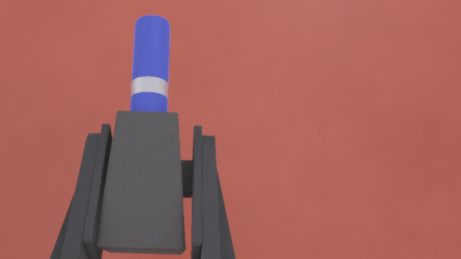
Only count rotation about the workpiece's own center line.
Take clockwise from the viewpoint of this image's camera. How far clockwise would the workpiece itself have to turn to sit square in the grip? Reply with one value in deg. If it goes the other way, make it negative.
-2

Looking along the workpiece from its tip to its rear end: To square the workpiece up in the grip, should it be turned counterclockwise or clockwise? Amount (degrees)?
clockwise, 2 degrees
